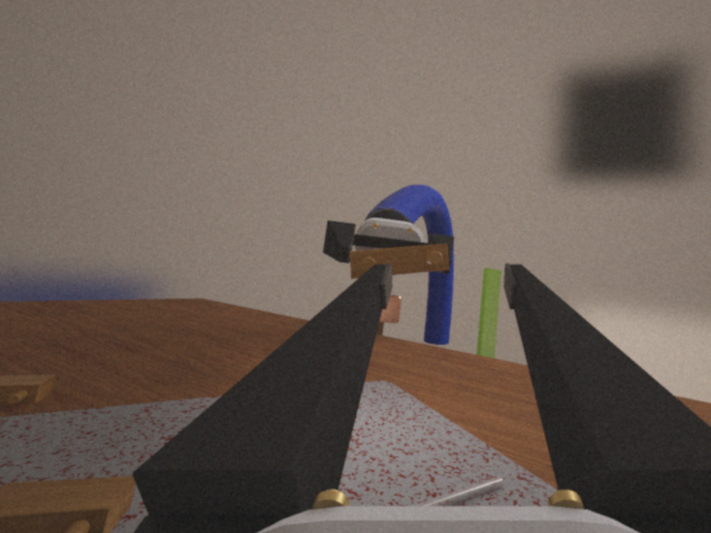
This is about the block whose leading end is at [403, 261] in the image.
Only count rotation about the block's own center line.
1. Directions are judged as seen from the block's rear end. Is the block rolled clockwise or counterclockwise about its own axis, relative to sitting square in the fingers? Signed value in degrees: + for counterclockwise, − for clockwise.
-11
